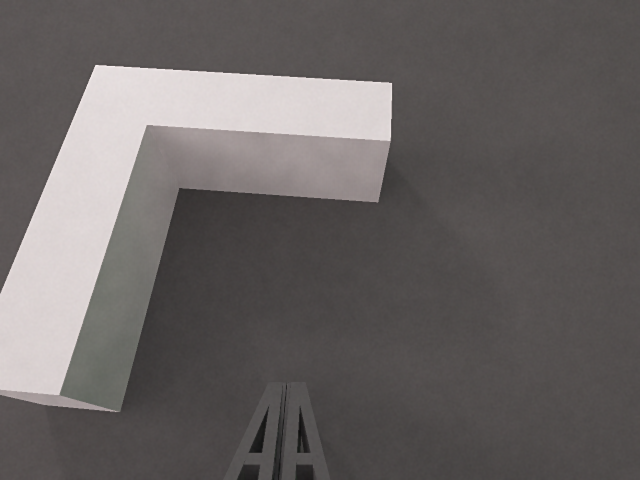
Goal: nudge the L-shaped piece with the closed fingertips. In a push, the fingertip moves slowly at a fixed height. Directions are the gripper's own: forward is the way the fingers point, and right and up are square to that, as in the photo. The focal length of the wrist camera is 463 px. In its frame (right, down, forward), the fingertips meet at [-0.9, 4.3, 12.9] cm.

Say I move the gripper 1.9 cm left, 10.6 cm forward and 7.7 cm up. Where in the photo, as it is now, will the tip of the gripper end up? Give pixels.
[250, 57]

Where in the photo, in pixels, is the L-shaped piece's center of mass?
[182, 189]

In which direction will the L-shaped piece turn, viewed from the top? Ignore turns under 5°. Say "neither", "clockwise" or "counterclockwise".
counterclockwise
